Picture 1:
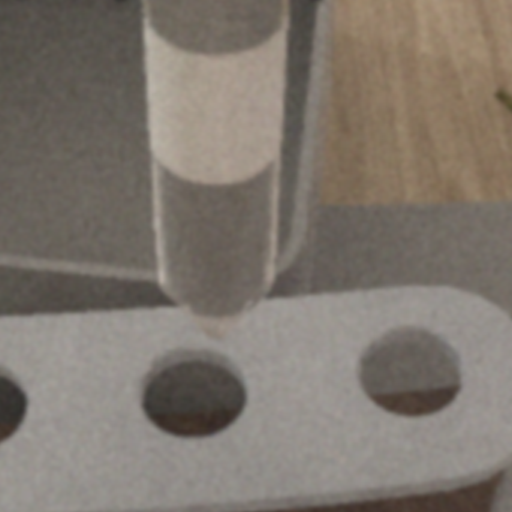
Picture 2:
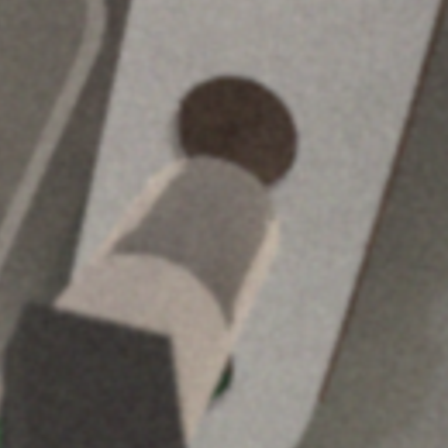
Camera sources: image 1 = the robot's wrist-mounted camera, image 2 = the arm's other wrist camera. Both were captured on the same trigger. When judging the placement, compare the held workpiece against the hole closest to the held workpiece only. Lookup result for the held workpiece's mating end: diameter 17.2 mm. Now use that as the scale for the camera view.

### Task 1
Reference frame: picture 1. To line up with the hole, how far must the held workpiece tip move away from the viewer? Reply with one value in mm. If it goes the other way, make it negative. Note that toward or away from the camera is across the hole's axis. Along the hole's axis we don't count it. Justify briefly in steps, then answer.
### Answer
Picture 1: leading end at [216, 328], hole at [193, 391]
Picture 2: leading end at [232, 183], hole at [233, 139]
Let g be the gap along the axis, d the offset away from picture 1's camera, and s the offset to the right in picture 1
s ≈ 4.5 mm
In picture 1 it looks 9.7 mm out along the axis: 0.52 g + 0.85 d - 0.02 s = 9.7
In picture 2 it looks 2.9 mm across the axis (right is positive): -0.96 d - 0.28 s = 2.9
Solving: g = 25.9 mm, d = -4.3 mm
Answer: 4.3
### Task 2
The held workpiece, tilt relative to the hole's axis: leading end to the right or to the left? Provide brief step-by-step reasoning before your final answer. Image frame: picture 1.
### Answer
Leading end at [216, 328]
50 mm back along its center line: [215, 112]
If it were straight, that would be at [204, 111]
The difference has a component of 11.0 px to the right
At about 7.71 px/mm, that's 11.0 / 7.71 = 1.4 mm
Its tail end leans asin(1.4 / 50) = 2° that way, so its leading end points to the left
Answer: left
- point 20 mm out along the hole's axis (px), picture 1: [188, 328]
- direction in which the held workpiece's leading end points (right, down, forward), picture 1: [-0.03, 0.78, 0.63]
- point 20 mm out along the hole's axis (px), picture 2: [201, 188]
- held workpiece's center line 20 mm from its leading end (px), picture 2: [198, 241]
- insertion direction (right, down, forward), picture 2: [0.33, -0.42, 0.84]
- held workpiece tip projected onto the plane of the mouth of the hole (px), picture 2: [270, 120]
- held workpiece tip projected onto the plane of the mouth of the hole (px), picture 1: [221, 410]
